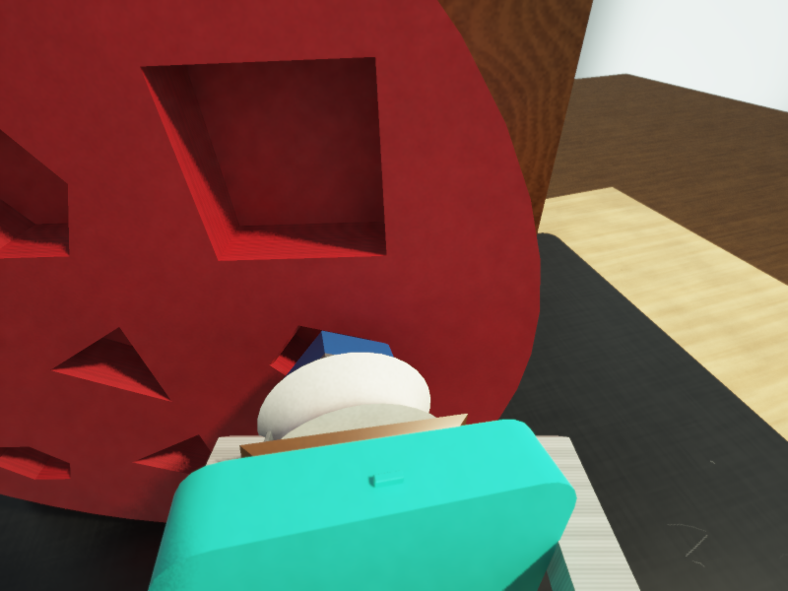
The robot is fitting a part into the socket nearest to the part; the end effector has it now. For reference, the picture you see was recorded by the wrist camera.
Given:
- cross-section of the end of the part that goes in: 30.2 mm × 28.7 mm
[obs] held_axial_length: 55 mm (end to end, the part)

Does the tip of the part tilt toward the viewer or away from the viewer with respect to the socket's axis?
away

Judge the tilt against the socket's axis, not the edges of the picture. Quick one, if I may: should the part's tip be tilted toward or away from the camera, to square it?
Toward

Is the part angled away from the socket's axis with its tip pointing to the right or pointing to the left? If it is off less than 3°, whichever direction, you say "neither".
left

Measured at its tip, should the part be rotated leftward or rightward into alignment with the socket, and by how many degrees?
Rightward, 12°

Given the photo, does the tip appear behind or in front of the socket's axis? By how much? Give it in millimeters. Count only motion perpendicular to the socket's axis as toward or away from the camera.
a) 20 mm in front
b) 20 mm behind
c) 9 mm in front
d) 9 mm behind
c

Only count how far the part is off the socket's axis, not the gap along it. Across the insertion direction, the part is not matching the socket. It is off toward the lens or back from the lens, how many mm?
Toward the lens, 9 mm.

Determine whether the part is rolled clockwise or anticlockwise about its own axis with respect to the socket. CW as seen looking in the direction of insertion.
clockwise

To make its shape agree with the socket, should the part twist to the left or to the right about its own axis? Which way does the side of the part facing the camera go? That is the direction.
left

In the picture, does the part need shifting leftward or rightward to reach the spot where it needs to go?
It needs shifting leftward.
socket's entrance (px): (326, 363)
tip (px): (339, 373)
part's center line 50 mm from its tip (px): (378, 566)
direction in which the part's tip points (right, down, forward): [-0.25, -0.45, 0.86]
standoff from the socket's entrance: 10 mm
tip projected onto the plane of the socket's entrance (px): (343, 346)
